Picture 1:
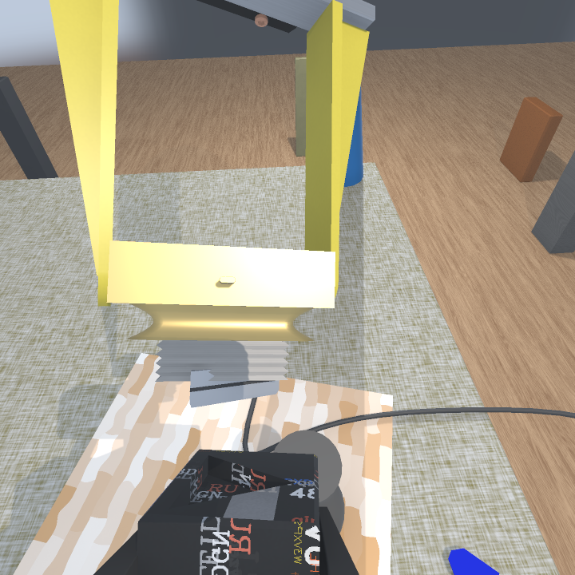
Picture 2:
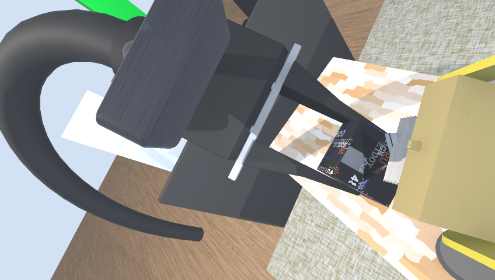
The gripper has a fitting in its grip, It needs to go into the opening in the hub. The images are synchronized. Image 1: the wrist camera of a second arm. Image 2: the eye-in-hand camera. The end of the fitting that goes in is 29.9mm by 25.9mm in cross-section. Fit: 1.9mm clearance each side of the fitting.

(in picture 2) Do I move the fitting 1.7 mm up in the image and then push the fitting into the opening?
Not yet. That move goes the wrong way. Roll the fitting 14 degrees clockwise, as seen from its rear end. Move the fitting 1.7 mm down in the image. Then guide it straight in.
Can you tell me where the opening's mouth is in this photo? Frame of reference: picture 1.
(225, 479)
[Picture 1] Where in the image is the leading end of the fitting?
(222, 395)
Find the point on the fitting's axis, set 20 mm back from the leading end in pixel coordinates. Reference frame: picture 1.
(224, 328)
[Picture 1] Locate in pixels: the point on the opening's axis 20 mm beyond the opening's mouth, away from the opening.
(227, 411)
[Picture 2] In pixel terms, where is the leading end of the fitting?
(405, 154)
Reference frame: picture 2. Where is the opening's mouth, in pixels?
(378, 155)
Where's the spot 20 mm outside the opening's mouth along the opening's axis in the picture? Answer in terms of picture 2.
(398, 157)
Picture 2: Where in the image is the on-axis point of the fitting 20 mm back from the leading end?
(435, 157)
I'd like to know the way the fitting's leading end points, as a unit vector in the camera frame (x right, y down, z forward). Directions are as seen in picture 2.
[0.01, 0.02, 1.00]
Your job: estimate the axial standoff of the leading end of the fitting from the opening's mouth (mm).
25.1
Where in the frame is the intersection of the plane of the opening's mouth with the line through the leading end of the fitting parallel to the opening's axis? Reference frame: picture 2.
(378, 153)
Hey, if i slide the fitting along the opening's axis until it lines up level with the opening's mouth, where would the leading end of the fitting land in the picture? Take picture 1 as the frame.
(220, 480)
